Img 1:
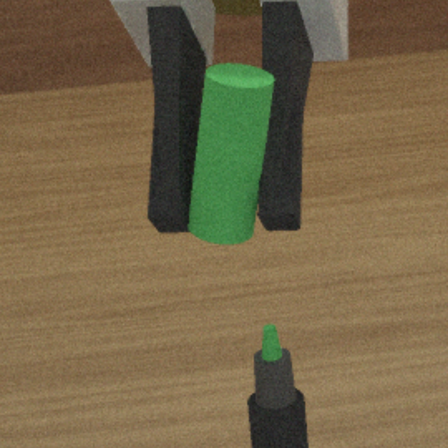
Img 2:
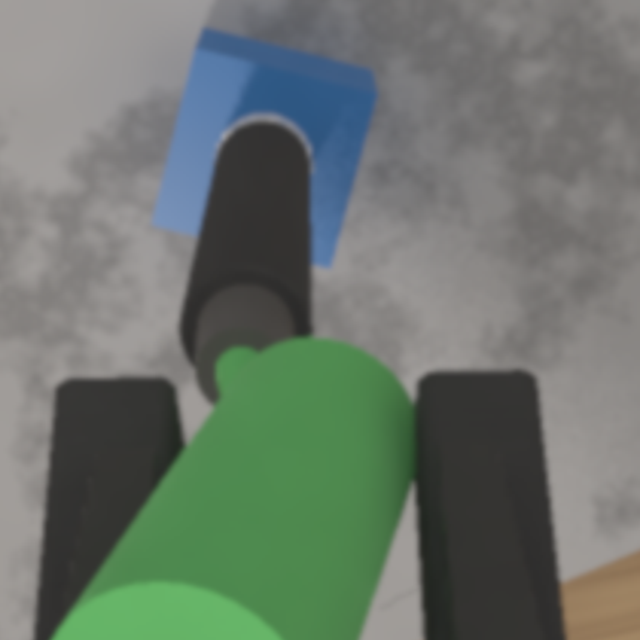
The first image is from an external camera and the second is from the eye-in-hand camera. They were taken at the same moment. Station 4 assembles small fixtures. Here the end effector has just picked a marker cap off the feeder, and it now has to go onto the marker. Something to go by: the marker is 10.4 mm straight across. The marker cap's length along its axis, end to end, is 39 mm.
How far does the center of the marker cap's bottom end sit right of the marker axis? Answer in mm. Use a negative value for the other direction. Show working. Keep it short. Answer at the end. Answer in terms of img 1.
Leading end at (220, 230), marker at (269, 326)
Gap along the axis ≈ 30.8 mm
Pushed straight on, it lands at (232, 346)
Its miss has a component of 38.8 px left
Scale that way ≈ 4.08 px/mm
Offset = 38.8 / 4.08 = 9.5 mm
Final answer: -9.5
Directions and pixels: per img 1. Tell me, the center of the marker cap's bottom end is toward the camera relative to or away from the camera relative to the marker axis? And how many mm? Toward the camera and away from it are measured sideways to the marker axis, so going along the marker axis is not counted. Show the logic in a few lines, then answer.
Img 1: leading end at (220, 230), marker at (269, 326)
Img 2: leading end at (320, 434), marker at (238, 402)
Let g be the gap along the axis, d the offset away from img 1's camera, and s the offset to the right in img 1
s ≈ -9.5 mm
In img 1 it looks 23.5 mm out along the axis: 0.89 g + 0.46 d + 0.01 s = 23.5
In img 2 it looks 1.7 mm out along the axis: 0.38 g + 0.88 d + 0.29 s = 1.7
Solving: g = 30.8 mm, d = -8.2 mm
Final answer: 8.2 mm toward
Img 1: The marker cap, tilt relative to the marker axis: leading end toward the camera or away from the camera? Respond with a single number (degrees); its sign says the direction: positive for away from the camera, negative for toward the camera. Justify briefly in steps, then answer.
If it were straight, the marker cap would be seen about 67° from end-on
It's seen about 64° from end-on
Its tail end leans 67 - 64 = 3° toward the camera, so its leading end points away from the camera
Final answer: 3
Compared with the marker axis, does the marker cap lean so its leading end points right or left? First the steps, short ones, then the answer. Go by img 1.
Leading end at (220, 230)
30 mm back along its center line: (235, 111)
If it were straight, that would be at (208, 109)
The difference has a component of 26.5 px right
At about 4.4 px/mm, that's 26.5 / 4.4 = 6.0 mm
Its tail end leans asin(6.0 / 30) = 12° that way, so its leading end points left
Final answer: left
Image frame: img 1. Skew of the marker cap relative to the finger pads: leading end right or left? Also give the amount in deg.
12° left
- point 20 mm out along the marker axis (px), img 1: (262, 253)
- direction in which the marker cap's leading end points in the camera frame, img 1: [-0.13, 0.92, 0.37]
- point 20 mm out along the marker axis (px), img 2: (228, 494)
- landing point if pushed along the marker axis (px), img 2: (317, 303)
